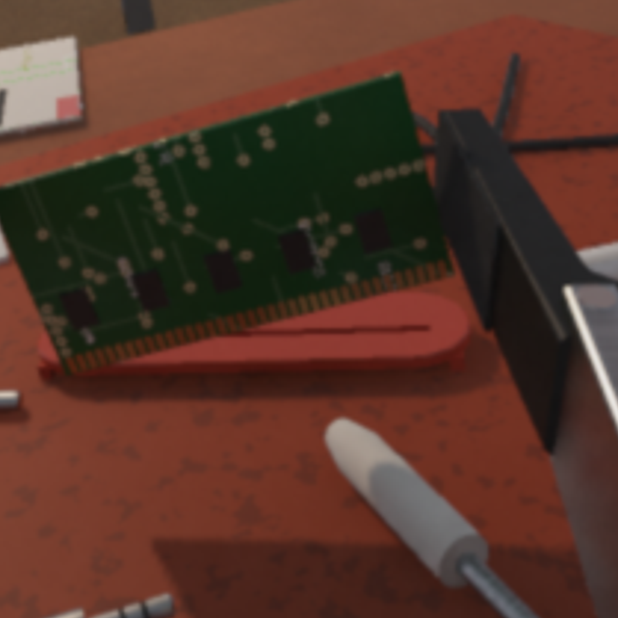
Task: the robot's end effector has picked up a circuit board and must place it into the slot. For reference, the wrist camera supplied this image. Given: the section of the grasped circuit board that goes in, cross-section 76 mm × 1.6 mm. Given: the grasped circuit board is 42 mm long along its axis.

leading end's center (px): (255, 325)
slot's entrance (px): (253, 333)
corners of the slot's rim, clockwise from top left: (95, 335), (426, 325), (426, 331), (93, 340)
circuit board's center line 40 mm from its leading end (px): (189, 141)
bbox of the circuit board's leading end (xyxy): [74, 274, 447, 374]
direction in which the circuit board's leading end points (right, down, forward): [0.31, 0.88, 0.35]
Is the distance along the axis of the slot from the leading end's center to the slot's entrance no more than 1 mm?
no
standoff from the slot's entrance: 21 mm
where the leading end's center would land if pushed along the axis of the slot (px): (269, 418)
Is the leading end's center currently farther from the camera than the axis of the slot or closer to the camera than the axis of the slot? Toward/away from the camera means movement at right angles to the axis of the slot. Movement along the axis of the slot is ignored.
closer
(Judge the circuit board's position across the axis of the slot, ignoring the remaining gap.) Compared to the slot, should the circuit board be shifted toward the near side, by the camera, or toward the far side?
Toward the far side, 32 mm.
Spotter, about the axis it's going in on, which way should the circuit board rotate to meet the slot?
Clockwise
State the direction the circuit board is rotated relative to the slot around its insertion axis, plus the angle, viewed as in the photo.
counterclockwise, 9°
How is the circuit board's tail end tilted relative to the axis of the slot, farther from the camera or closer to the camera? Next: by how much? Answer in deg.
closer, 4°
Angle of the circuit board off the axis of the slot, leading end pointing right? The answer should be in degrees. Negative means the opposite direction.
9
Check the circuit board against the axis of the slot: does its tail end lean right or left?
left
